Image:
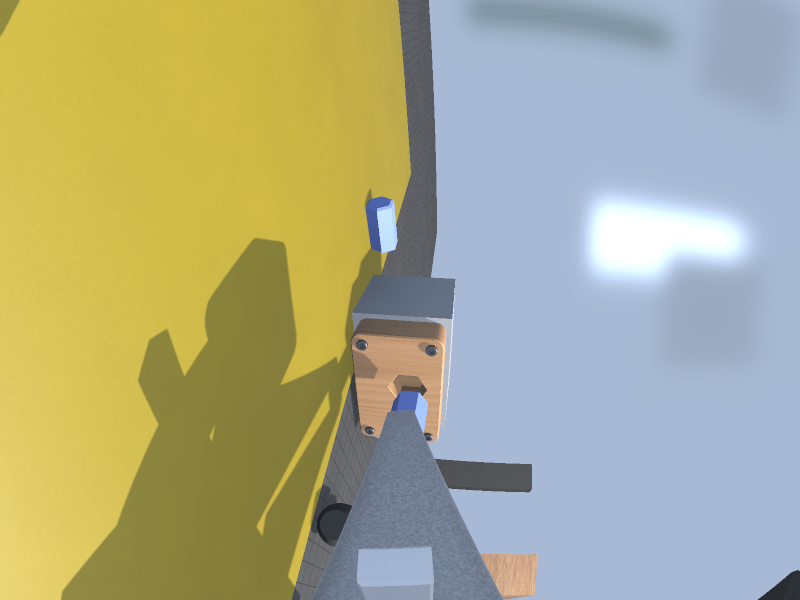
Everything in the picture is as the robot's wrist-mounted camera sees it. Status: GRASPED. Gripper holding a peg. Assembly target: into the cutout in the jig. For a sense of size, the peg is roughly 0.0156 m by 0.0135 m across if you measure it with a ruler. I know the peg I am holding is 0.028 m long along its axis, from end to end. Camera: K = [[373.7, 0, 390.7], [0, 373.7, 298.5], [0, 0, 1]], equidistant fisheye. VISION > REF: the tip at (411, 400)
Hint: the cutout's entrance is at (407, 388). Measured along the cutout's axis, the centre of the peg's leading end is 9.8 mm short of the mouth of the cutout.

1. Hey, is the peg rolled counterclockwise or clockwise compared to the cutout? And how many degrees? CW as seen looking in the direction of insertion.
3 deg counterclockwise

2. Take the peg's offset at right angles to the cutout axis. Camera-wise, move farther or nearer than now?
Farther

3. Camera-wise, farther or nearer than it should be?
Nearer

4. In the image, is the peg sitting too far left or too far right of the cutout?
Right

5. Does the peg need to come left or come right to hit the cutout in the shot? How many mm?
Left, 3 mm

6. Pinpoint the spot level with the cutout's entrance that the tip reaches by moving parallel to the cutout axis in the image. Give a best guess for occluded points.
(414, 386)

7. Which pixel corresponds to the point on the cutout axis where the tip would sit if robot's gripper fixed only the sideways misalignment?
(404, 402)

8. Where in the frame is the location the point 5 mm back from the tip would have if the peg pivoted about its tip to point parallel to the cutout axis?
(409, 408)
